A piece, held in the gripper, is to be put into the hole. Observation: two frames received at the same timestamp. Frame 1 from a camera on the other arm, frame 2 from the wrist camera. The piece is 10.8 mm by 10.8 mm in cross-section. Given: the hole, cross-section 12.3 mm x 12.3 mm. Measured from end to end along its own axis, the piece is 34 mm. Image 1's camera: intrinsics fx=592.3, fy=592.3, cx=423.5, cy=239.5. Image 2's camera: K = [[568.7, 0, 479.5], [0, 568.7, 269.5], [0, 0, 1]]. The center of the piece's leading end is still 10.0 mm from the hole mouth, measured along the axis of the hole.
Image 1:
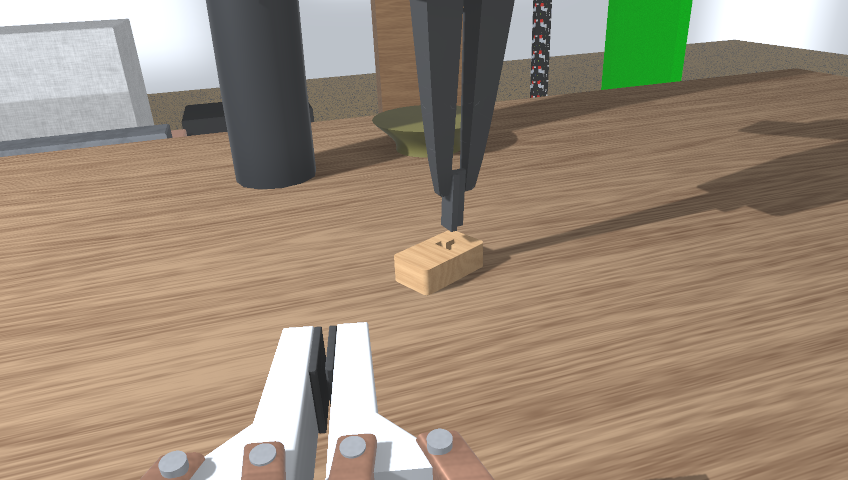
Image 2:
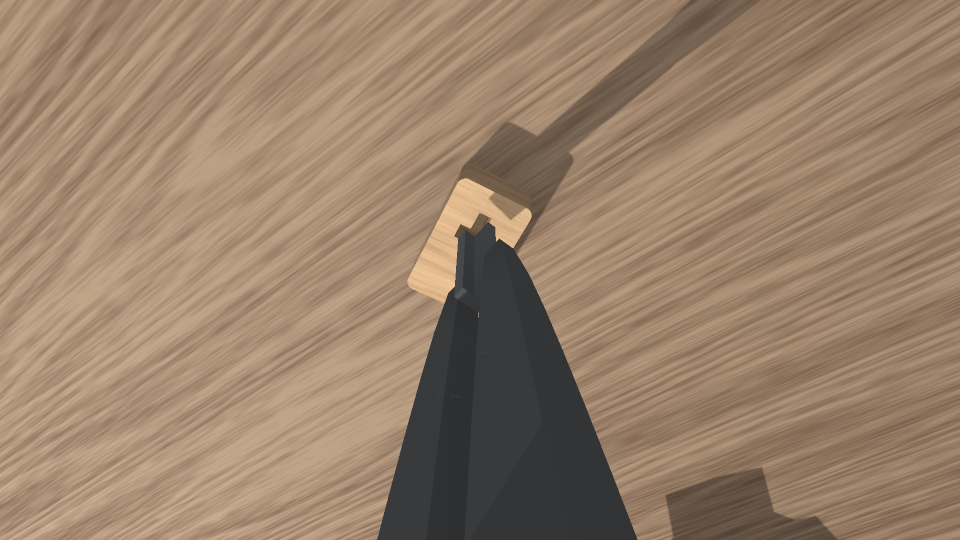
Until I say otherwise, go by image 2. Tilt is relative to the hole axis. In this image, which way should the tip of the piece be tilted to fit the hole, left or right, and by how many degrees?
Right, 4 degrees
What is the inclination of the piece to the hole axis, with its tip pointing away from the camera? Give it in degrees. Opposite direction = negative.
-1
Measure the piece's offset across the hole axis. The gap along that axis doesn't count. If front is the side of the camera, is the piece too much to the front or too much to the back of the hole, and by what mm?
Too much to the front, 2.9 mm.
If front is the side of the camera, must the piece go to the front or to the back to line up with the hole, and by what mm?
To the back, 2.9 mm.
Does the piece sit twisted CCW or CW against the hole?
It sits twisted 12° CW.
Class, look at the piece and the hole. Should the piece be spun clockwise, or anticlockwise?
anticlockwise
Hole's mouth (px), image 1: [449, 243]
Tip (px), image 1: [453, 226]
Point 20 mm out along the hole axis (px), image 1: [448, 211]
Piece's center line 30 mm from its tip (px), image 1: [456, 178]
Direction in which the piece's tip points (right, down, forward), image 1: [-0.02, 0.88, 0.47]
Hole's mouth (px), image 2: [477, 229]
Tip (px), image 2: [481, 235]
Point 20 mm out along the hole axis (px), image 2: [472, 257]
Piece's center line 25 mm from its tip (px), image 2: [481, 276]
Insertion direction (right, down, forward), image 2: [0.07, -0.49, 0.87]
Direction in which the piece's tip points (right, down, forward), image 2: [0.00, -0.52, 0.85]
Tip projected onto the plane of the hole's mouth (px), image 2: [483, 223]
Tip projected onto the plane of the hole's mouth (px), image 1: [454, 241]
